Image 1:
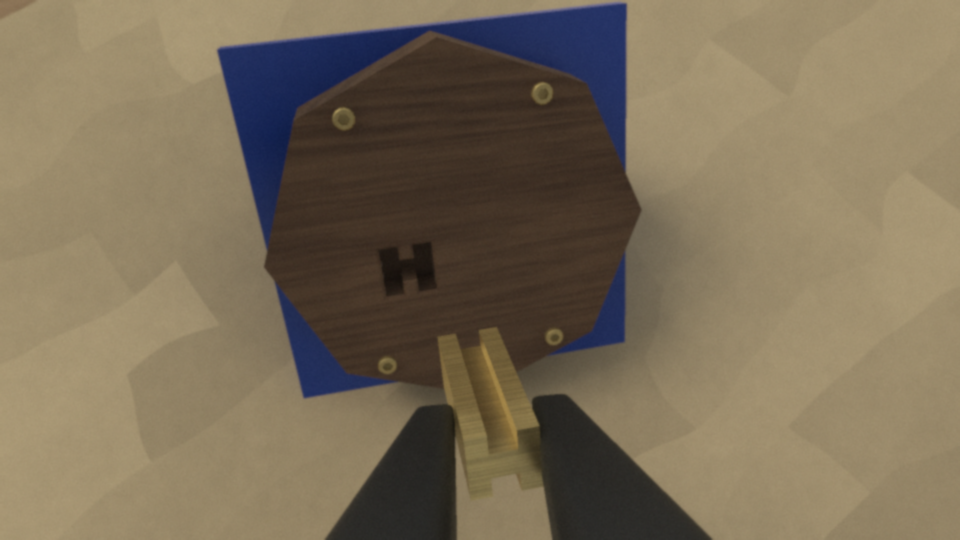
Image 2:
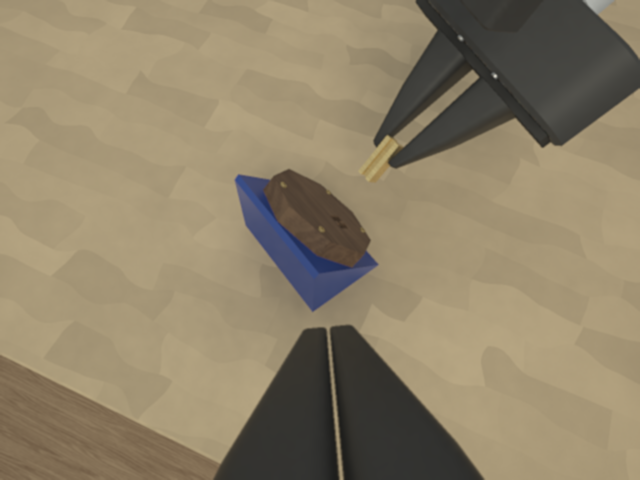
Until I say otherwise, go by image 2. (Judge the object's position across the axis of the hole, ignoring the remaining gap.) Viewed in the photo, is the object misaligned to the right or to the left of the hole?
Left
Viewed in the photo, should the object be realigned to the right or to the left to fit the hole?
Right
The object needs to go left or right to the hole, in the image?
Right
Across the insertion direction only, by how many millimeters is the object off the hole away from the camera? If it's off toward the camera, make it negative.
+6 mm
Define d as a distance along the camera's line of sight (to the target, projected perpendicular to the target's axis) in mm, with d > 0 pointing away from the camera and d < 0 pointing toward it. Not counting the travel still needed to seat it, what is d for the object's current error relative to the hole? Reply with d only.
6
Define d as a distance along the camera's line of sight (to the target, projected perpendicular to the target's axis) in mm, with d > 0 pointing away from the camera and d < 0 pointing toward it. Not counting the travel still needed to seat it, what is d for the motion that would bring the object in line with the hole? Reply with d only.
-6
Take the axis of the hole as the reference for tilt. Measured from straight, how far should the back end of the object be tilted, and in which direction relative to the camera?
2.1°, away from the camera
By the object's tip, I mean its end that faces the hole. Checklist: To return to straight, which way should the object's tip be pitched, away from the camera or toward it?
The tip should be pitched 2.1° toward the camera.
